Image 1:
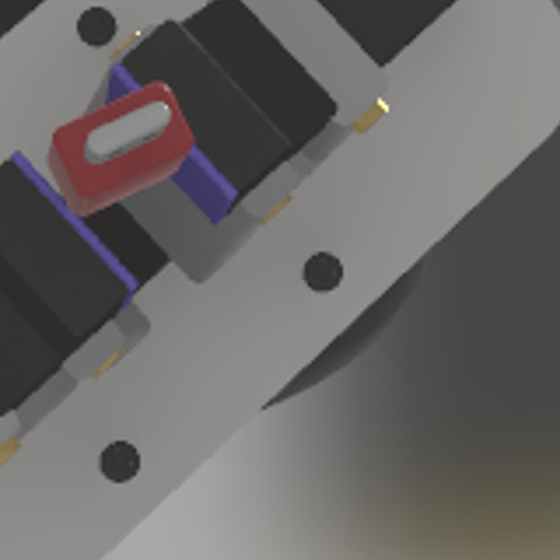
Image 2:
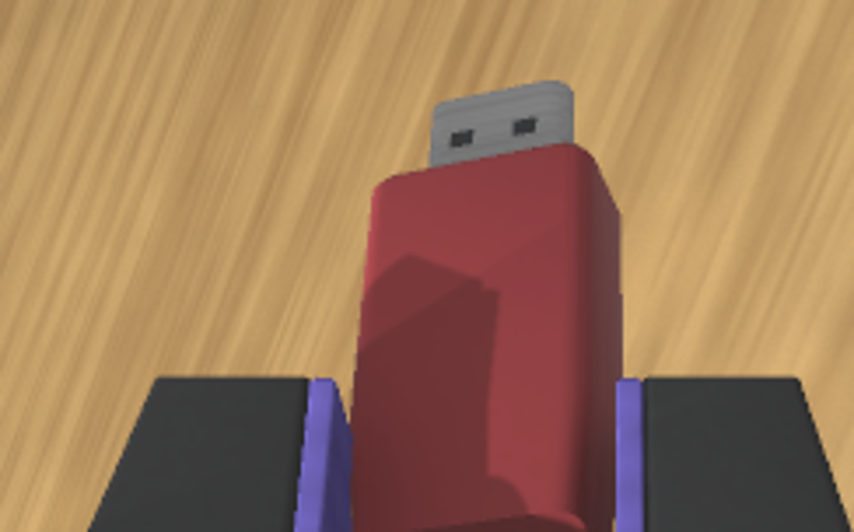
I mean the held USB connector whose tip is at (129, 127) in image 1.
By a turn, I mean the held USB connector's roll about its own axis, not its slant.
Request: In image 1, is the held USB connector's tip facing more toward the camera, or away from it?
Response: Toward
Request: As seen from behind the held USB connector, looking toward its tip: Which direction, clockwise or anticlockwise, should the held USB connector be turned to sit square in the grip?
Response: Clockwise
